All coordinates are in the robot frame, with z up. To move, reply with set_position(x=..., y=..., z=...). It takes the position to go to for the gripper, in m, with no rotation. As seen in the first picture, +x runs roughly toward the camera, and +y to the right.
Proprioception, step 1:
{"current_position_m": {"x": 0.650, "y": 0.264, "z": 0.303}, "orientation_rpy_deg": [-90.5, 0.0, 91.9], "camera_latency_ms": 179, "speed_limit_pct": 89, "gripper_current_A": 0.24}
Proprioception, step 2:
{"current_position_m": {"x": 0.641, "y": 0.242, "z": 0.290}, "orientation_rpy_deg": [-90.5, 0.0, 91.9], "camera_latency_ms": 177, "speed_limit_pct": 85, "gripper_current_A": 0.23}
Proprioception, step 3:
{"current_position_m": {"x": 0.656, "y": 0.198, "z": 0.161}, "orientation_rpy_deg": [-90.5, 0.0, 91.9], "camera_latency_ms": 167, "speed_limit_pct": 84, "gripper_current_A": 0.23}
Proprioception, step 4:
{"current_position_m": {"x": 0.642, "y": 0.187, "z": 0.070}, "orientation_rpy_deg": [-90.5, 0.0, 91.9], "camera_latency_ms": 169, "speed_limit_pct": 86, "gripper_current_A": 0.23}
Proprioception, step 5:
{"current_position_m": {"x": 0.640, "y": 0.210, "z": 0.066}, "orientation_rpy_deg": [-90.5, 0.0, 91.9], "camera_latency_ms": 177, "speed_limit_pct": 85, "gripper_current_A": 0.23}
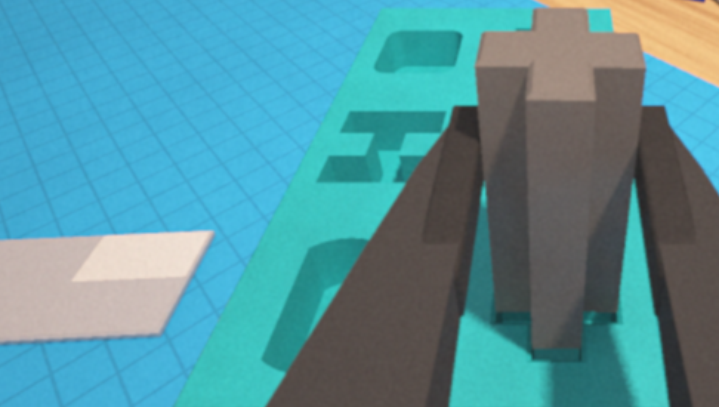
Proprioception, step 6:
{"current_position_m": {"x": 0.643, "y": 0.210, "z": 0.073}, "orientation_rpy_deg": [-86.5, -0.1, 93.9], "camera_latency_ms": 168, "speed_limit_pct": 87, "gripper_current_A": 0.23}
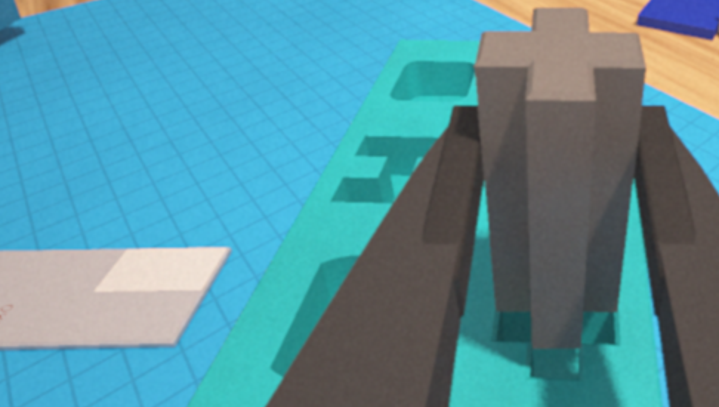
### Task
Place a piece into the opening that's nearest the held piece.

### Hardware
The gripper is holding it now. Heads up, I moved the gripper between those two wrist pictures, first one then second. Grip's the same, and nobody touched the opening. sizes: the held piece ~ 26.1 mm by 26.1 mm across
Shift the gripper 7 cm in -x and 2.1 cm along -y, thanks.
set_position(x=0.573, y=0.189, z=0.073)
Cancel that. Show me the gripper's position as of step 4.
{"x": 0.642, "y": 0.187, "z": 0.070}
